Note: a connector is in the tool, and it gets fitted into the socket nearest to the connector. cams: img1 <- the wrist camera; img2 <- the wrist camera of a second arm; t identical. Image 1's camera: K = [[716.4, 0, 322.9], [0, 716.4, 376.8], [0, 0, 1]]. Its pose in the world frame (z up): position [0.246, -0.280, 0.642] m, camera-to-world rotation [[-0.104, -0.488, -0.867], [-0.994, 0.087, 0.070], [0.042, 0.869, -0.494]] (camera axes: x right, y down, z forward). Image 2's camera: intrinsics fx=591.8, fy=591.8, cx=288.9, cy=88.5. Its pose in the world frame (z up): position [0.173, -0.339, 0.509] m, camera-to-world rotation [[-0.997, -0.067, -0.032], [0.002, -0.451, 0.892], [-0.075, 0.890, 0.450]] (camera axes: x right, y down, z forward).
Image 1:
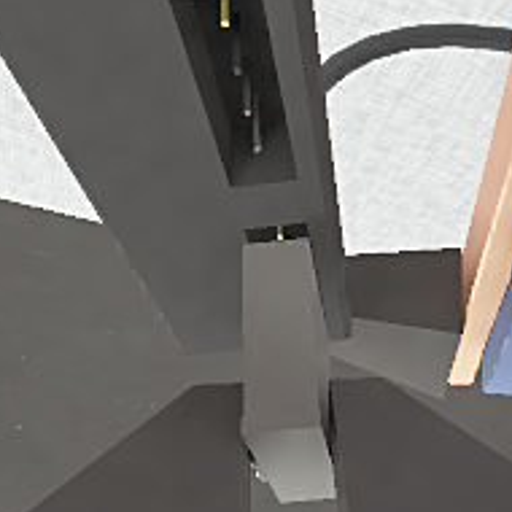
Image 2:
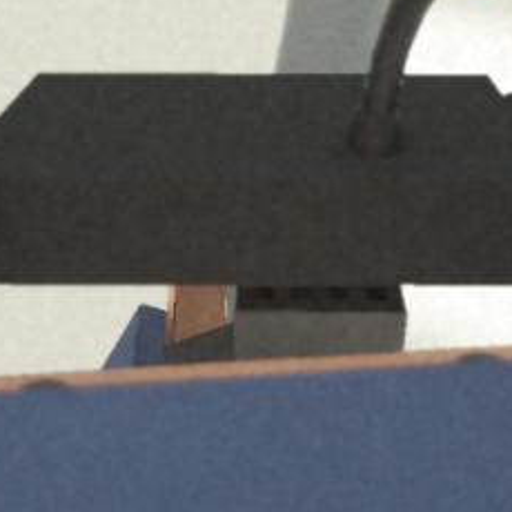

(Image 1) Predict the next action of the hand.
Move the connector 7.2 mm to the far side. Then slide it straight in.
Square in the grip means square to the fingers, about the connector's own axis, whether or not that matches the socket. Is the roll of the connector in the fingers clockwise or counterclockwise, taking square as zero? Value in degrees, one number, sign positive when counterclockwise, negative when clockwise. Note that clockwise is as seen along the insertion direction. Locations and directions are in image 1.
7
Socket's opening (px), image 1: (289, 279)
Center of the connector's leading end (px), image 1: (290, 295)
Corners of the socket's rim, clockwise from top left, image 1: (244, 229), (306, 222), (325, 319), (275, 324)
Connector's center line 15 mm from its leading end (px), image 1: (294, 389)
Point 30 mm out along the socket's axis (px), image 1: (297, 460)
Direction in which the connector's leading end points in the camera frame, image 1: [-0.06, -0.90, 0.43]
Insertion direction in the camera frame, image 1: [-0.06, -0.90, 0.43]
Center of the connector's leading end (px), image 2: (319, 291)
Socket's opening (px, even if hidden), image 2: (366, 251)
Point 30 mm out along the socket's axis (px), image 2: (356, 382)
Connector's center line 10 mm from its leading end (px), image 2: (318, 336)
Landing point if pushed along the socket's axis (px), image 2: (320, 255)
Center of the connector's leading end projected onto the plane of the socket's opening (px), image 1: (288, 252)
